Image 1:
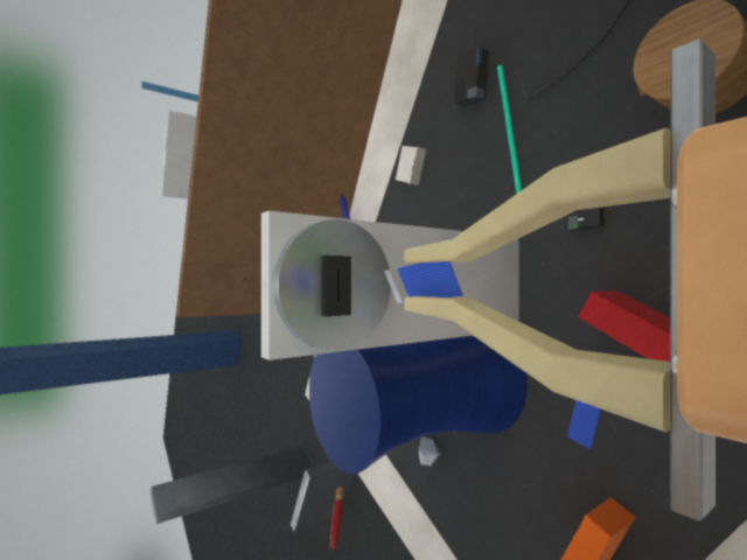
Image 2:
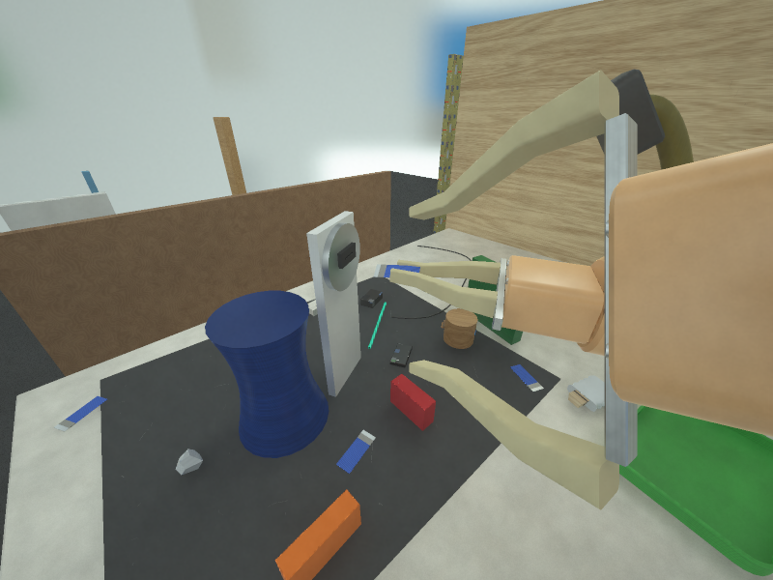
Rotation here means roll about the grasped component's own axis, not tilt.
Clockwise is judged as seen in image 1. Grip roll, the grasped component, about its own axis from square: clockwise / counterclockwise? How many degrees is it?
counterclockwise, 23 deg
